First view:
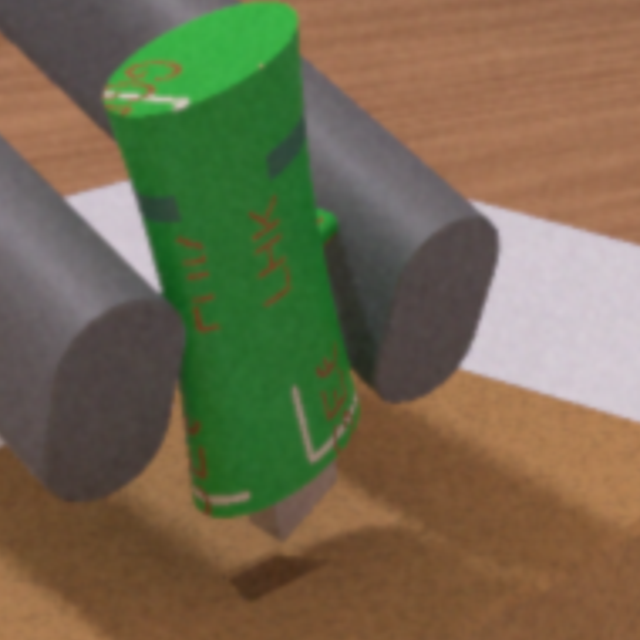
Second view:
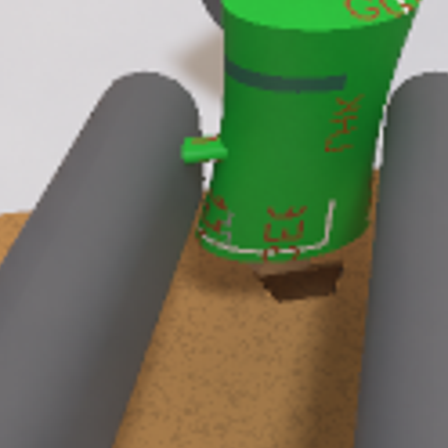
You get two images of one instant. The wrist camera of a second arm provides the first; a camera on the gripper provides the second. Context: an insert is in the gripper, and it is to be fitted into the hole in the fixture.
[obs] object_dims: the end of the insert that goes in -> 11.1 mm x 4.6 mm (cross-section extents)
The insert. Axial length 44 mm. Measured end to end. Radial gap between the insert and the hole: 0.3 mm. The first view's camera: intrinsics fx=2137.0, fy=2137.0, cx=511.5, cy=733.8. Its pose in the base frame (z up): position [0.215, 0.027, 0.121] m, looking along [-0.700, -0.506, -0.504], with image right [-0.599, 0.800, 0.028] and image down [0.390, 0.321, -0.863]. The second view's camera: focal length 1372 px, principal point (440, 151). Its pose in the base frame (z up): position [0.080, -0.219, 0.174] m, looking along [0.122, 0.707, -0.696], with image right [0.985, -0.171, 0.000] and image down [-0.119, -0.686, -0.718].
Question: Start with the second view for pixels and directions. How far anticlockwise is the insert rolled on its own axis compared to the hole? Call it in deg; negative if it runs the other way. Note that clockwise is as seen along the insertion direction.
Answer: 12

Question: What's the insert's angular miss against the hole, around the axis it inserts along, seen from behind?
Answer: 12 degrees counterclockwise

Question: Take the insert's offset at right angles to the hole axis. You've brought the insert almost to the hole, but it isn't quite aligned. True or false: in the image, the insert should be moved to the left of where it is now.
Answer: False

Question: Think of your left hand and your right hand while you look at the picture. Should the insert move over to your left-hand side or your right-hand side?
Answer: It should move over to the right-hand side.

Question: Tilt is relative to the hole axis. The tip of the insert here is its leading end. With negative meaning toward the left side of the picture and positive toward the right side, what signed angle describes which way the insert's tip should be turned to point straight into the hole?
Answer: +11°
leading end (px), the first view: (289, 508)
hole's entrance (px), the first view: (272, 569)
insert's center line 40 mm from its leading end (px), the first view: (211, 98)
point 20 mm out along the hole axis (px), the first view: (266, 367)
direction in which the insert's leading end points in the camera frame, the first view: [0.09, 0.77, 0.63]
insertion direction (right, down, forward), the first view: [-0.03, 0.86, 0.50]
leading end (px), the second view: (279, 260)
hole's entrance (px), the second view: (301, 282)
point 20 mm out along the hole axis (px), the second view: (290, 178)
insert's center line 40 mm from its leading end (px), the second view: (320, 20)
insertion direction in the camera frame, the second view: [0.00, 0.72, 0.70]
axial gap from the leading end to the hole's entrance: 5 mm
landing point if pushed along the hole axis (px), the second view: (282, 285)
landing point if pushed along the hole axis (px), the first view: (290, 559)

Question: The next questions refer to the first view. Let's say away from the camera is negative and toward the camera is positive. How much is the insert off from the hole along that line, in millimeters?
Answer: -2 mm

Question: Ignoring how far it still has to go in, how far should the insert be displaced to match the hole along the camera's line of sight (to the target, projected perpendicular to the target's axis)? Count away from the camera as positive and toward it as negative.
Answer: -2 mm
